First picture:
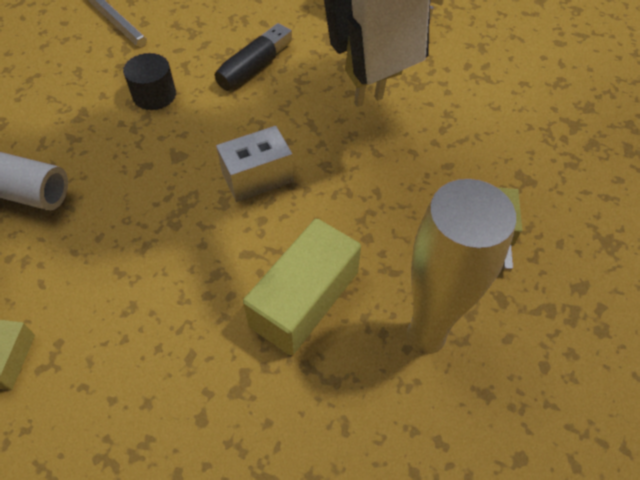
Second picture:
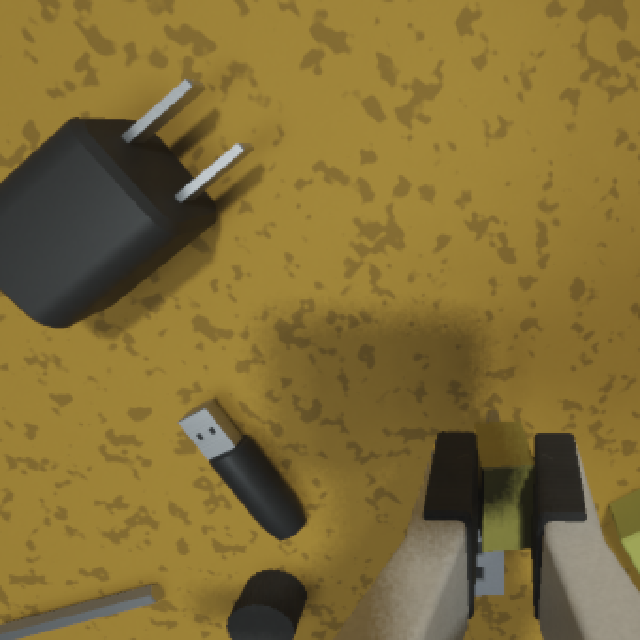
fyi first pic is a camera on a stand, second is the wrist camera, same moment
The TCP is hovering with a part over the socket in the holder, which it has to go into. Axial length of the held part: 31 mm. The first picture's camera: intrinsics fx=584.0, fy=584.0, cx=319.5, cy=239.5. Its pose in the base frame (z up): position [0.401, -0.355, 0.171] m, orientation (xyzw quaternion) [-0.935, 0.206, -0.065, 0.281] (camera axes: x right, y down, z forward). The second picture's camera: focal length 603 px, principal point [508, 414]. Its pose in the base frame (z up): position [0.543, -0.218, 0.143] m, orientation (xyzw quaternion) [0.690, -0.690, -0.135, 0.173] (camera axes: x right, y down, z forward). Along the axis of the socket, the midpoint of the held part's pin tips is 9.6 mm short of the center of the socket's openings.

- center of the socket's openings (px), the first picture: [254, 149]
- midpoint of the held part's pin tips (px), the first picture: [368, 100]
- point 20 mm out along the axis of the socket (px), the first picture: [248, 107]
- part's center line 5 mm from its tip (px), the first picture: [370, 90]
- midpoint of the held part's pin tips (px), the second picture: [492, 431]
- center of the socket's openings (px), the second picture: [476, 561]
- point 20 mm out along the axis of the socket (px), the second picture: [476, 616]
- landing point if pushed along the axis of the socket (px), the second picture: [490, 413]
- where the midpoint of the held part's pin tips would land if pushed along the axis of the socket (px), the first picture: [366, 120]
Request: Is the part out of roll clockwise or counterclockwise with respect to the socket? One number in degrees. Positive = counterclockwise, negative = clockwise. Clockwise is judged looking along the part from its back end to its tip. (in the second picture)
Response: 0
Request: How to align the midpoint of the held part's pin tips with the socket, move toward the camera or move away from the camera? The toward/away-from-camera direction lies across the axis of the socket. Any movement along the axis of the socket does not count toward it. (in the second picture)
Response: away
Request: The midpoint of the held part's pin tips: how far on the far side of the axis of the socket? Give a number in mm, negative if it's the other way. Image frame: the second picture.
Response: -43
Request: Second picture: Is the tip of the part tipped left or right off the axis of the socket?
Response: left
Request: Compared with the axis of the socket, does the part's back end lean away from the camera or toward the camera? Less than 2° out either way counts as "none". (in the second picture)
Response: none
